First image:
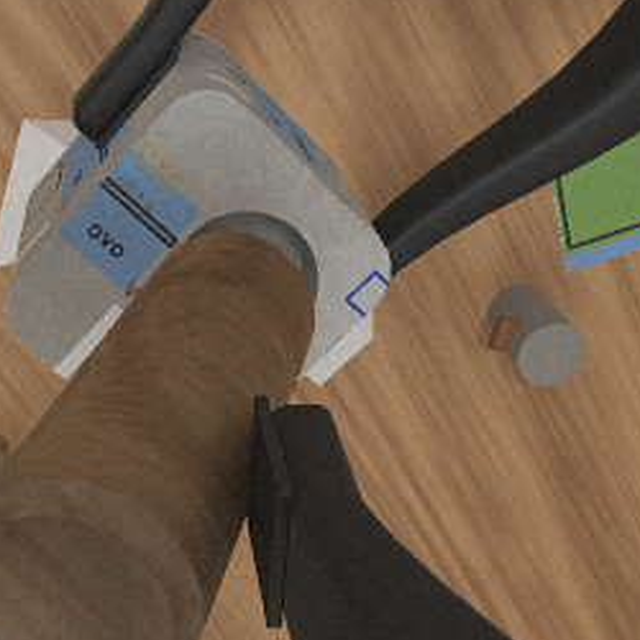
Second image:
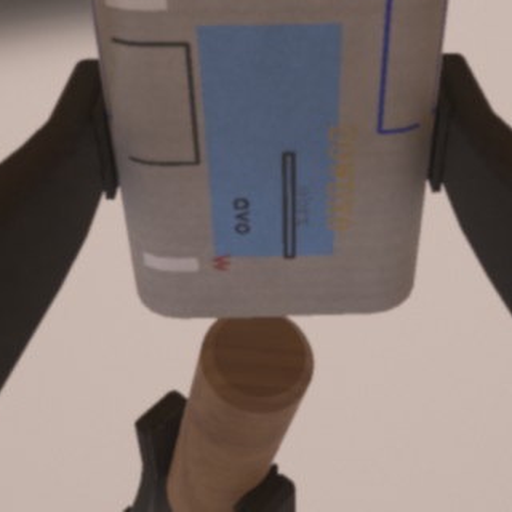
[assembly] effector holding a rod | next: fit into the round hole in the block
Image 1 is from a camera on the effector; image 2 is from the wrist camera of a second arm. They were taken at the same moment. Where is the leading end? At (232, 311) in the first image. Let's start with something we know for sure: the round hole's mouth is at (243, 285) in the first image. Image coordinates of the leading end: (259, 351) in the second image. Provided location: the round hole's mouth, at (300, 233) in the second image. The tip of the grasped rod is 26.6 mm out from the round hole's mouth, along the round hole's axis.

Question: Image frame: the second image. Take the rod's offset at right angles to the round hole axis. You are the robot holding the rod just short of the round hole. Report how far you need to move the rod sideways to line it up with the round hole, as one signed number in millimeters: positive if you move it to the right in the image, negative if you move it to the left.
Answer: +7.3 mm
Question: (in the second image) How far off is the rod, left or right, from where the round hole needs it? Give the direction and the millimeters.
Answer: 7.3 mm left
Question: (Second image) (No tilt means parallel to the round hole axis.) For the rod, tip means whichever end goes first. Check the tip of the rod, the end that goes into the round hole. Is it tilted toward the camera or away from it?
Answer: Toward the camera
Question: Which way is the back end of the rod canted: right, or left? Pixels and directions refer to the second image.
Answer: It's canted left.
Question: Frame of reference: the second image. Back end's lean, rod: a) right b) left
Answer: b
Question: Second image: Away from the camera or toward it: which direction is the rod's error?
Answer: Toward the camera.
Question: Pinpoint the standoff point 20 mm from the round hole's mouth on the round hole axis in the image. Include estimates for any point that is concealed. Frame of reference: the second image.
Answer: (299, 318)
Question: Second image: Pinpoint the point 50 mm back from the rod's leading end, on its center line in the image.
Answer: (220, 461)
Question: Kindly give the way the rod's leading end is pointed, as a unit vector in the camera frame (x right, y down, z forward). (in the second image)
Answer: [0.21, -0.70, -0.68]
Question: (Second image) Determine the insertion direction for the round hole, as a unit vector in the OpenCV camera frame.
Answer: [0.00, -0.83, -0.55]
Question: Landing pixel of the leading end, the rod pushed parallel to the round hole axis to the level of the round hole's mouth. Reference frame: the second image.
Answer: (255, 241)
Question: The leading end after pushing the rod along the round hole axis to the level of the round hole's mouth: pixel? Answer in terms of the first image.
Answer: (216, 244)
